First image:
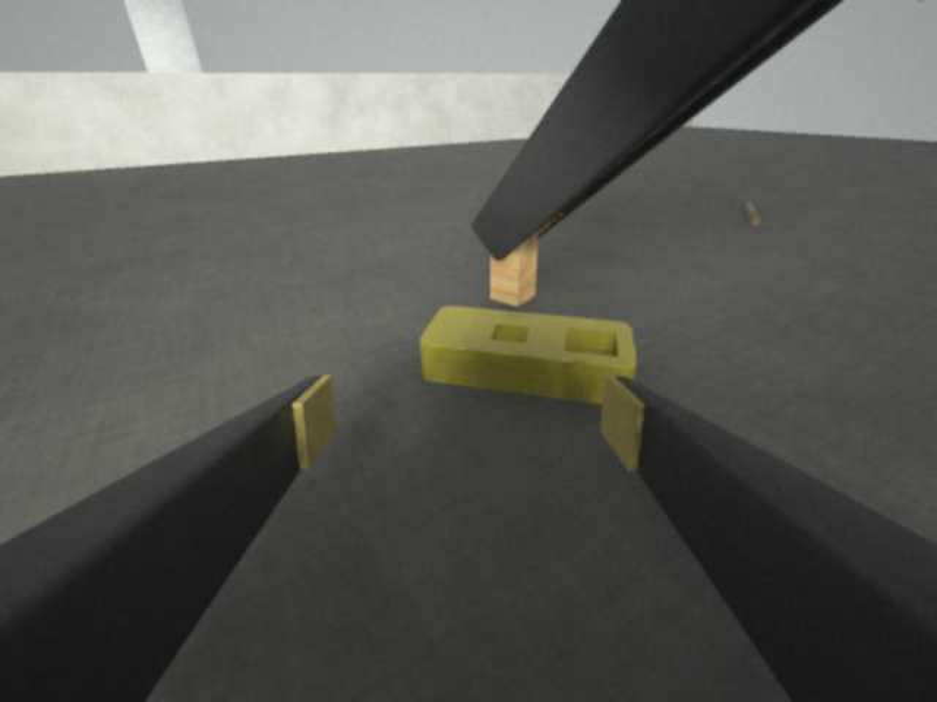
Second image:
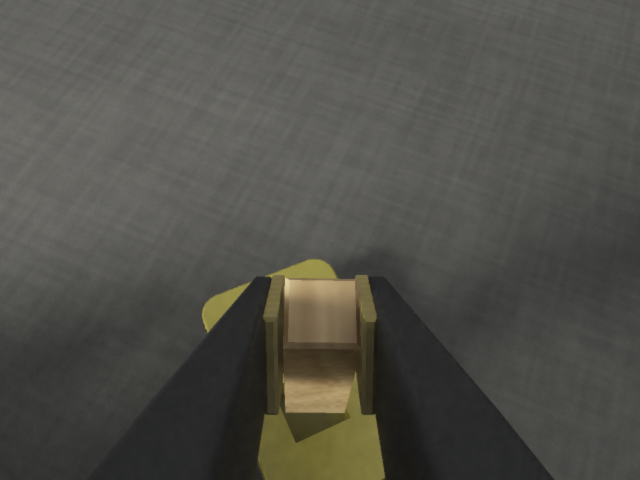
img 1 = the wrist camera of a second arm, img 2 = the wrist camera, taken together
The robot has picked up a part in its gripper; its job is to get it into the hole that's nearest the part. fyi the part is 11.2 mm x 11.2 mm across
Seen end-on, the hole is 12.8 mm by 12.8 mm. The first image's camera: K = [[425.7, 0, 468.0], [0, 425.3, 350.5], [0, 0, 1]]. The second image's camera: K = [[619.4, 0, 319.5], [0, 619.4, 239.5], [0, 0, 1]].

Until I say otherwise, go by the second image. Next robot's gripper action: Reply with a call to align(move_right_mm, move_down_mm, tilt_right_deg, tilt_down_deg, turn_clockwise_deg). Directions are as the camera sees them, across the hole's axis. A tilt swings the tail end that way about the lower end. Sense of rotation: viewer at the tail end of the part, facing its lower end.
align(-0.3, -0.1, 0, 1, -25)
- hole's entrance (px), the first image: [510, 332]
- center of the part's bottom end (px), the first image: [512, 298]
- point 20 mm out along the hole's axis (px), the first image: [512, 282]
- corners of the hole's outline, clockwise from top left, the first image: [496, 323], [529, 326], [525, 343], [490, 339]
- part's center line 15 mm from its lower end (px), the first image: [513, 257]
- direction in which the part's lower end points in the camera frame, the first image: [0.03, 0.85, 0.52]
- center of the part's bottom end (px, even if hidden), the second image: [315, 384]
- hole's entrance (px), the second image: [311, 402]
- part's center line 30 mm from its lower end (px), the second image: [320, 325]
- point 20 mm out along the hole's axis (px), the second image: [314, 374]
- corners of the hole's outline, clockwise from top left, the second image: [272, 387], [325, 364], [350, 417], [295, 443]
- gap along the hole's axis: 13.8 mm
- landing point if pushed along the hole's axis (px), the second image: [312, 403]
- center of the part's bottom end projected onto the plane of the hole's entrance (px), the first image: [511, 332]
